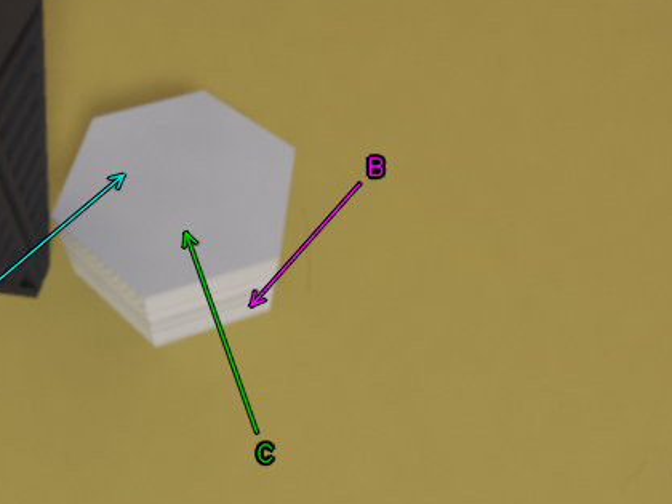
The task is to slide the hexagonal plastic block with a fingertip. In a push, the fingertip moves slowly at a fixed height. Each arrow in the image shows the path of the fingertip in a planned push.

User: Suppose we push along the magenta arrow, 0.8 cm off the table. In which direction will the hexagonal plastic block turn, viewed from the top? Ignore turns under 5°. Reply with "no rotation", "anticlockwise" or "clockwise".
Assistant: clockwise
